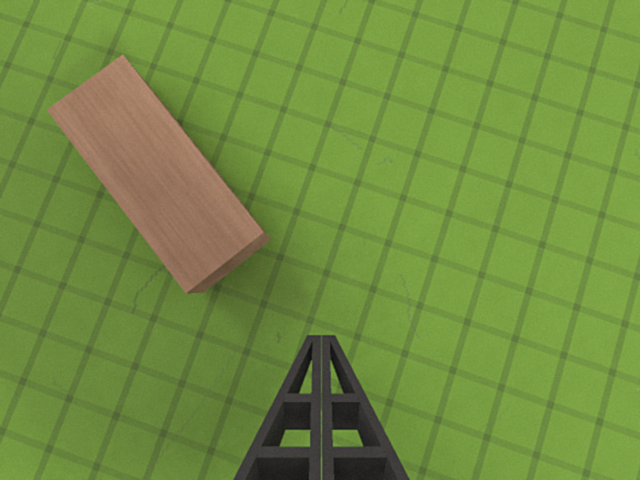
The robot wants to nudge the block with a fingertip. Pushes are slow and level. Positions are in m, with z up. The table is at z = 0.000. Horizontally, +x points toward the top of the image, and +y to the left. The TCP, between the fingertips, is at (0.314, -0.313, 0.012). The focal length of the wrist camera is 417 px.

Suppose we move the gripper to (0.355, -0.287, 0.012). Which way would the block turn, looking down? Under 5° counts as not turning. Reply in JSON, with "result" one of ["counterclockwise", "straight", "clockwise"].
{"result": "counterclockwise"}

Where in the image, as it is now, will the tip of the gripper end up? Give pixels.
(228, 193)

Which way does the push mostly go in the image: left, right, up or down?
up
